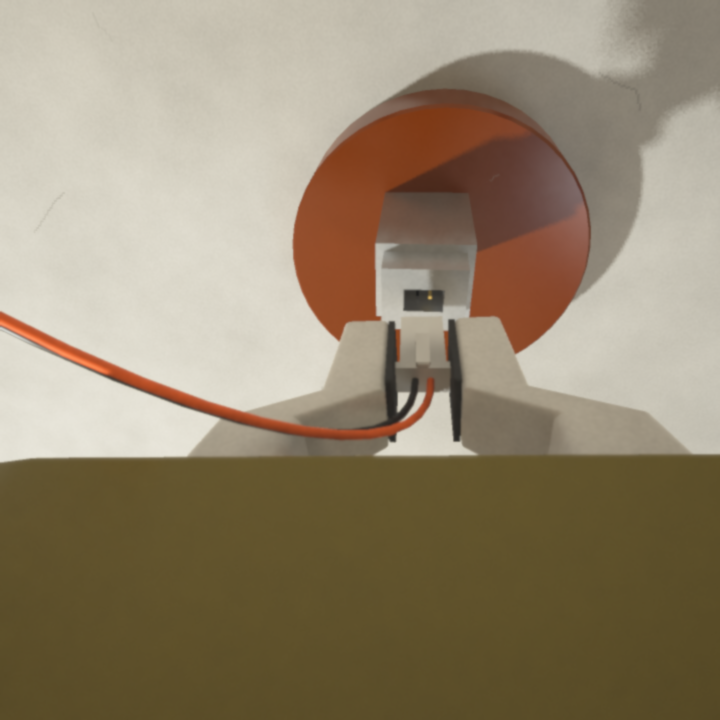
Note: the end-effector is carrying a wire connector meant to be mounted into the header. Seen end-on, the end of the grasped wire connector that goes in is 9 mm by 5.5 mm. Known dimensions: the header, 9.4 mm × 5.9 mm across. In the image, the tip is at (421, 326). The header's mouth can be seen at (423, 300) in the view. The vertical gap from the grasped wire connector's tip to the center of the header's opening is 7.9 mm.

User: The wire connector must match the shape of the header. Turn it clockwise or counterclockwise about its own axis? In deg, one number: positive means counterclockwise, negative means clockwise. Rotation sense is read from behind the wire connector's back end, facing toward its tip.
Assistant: -2
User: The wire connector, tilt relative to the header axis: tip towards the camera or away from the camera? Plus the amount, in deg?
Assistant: 1° away
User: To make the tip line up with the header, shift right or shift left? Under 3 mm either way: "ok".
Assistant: ok
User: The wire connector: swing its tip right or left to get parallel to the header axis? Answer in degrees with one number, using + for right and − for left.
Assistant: 1
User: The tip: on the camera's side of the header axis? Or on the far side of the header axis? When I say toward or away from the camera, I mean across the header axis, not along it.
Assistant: far side
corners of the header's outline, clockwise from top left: (403, 289), (444, 290), (443, 312), (403, 311)
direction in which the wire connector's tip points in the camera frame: [0.08, -0.59, 0.81]
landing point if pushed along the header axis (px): (421, 307)
